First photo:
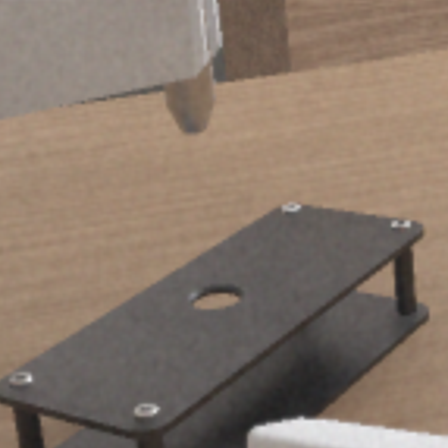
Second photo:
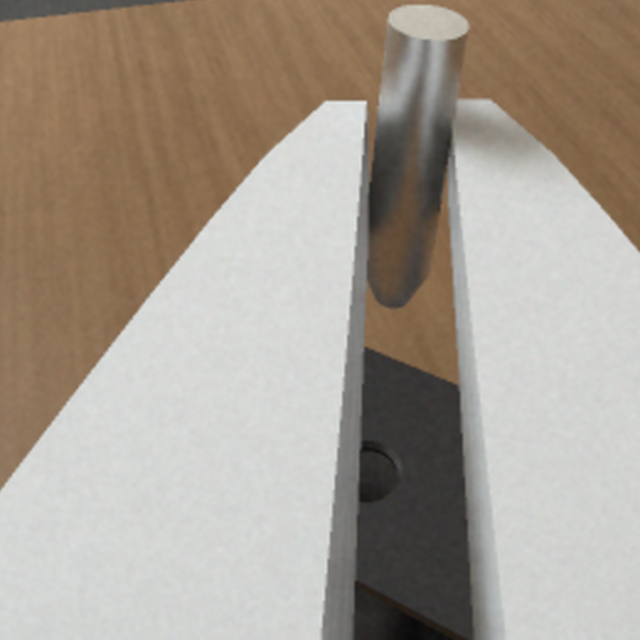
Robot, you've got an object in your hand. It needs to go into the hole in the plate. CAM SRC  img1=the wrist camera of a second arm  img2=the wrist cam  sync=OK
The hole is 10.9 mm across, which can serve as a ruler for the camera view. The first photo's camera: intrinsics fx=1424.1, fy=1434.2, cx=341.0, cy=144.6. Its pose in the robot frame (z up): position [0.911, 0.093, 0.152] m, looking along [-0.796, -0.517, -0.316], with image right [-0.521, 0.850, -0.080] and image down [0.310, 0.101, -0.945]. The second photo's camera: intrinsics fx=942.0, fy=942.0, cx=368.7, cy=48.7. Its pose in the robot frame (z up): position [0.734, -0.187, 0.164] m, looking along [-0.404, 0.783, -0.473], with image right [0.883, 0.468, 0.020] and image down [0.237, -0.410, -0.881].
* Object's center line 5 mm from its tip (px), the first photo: (191, 107)
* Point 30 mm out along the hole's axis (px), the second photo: (370, 343)
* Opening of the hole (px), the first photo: (215, 296)
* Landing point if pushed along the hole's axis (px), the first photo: (214, 302)
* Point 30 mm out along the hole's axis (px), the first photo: (200, 168)

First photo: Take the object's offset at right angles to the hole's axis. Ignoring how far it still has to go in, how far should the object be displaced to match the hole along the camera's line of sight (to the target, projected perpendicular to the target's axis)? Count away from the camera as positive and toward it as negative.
+3 mm

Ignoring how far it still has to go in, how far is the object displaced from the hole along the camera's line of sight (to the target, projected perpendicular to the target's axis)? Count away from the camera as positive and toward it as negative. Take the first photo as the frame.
-3 mm
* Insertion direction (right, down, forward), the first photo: [0.08, 0.95, 0.32]
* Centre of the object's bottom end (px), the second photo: (391, 295)
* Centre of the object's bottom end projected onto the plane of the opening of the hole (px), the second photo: (384, 470)
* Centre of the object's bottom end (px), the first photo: (193, 129)

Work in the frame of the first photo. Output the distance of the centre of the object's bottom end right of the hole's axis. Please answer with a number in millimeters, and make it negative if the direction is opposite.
0
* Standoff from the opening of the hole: 40 mm
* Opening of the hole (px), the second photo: (366, 470)
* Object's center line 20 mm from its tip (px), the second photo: (406, 188)

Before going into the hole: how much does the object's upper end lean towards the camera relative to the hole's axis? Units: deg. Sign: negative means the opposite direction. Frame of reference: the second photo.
-1

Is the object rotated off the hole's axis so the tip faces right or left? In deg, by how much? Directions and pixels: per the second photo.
4° left

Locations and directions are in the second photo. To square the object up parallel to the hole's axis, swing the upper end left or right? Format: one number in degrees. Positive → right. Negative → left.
-4
